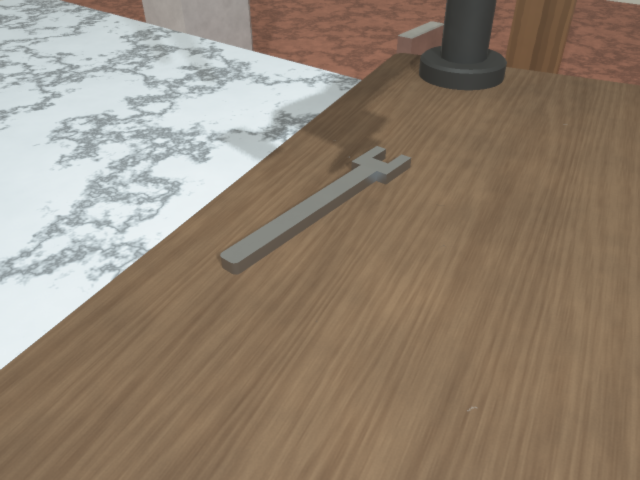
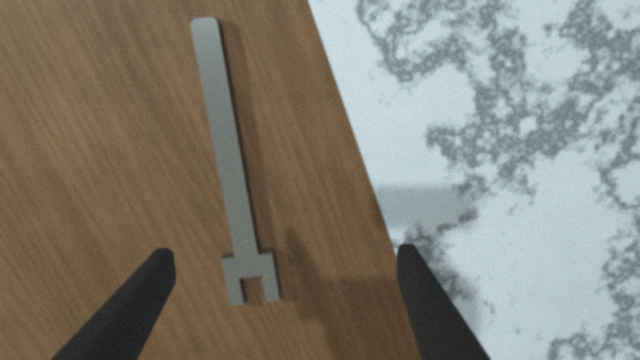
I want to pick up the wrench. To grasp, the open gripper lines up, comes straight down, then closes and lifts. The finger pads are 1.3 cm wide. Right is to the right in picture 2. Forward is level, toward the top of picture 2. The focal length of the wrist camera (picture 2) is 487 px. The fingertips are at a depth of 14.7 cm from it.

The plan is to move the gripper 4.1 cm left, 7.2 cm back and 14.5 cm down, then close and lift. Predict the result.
It's held firmly, and lifts cleanly.

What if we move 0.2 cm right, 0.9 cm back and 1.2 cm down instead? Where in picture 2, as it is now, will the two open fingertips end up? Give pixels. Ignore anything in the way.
[194, 272] and [397, 268]
